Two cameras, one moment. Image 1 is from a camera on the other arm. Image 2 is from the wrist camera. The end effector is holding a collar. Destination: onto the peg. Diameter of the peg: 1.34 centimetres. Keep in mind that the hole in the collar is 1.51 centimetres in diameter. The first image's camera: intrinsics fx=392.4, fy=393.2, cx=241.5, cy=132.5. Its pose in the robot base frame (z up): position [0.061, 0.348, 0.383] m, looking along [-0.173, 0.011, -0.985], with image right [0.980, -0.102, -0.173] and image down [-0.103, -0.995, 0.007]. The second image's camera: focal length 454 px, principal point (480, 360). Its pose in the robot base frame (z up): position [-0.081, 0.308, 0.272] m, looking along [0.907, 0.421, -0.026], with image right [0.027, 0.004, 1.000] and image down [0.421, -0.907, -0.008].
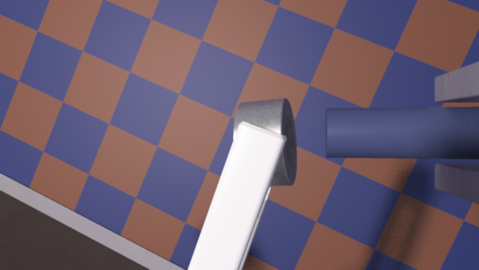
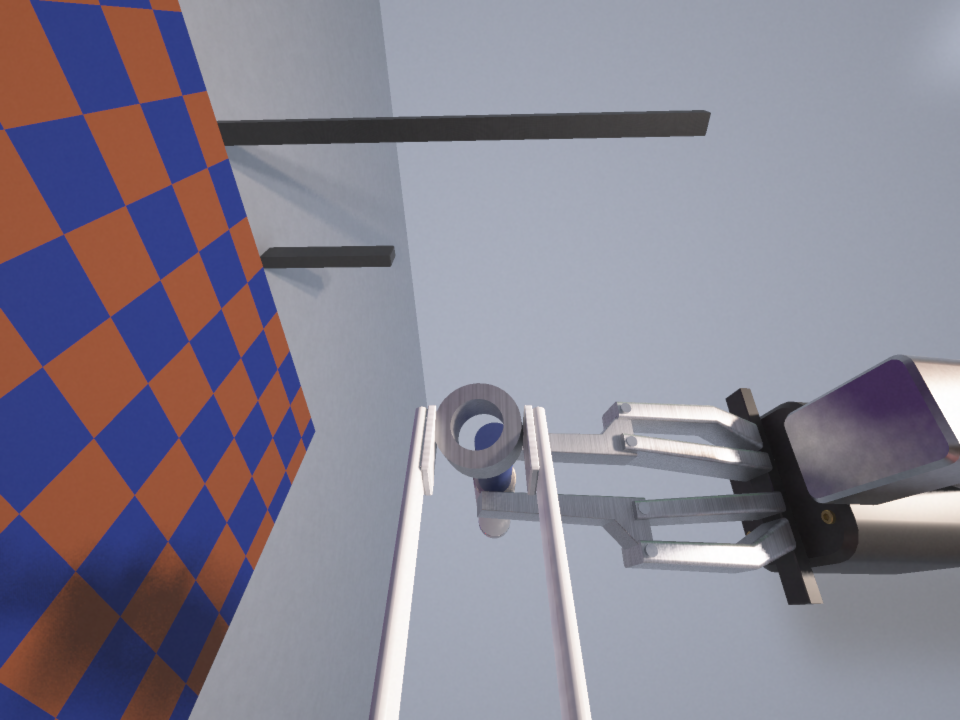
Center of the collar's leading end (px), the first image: (290, 141)
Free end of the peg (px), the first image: (326, 133)
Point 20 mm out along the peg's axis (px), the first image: (253, 133)
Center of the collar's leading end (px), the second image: (482, 437)
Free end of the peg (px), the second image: (494, 441)
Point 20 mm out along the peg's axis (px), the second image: (494, 416)
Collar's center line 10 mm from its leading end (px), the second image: (478, 427)
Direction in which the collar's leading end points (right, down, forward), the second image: [0.14, 0.44, 0.89]
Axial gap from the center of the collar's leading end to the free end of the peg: 10.0 mm
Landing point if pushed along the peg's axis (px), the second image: (483, 448)
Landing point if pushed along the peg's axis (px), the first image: (325, 141)

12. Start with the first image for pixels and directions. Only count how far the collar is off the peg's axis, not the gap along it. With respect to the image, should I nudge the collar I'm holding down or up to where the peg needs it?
up

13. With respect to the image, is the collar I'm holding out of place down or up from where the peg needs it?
down

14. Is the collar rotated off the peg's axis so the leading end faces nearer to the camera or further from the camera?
Nearer

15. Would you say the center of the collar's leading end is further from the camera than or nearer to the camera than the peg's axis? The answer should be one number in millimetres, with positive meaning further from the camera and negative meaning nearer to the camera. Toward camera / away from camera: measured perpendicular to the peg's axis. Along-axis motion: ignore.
3.7

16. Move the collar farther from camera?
No

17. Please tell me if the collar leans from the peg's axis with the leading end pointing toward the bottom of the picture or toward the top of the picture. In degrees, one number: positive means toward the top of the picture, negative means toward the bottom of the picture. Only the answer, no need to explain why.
4

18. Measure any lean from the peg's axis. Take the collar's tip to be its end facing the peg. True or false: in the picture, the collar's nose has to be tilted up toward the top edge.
False

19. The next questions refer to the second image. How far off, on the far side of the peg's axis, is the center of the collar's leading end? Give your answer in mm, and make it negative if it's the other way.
-2.4

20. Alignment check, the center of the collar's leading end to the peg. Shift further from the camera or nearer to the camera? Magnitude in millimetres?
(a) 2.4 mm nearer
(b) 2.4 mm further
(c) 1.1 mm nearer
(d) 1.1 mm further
b

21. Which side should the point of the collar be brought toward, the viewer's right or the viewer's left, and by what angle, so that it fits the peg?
The viewer's left, 6°

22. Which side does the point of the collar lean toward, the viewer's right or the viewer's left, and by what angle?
The viewer's right, 6°
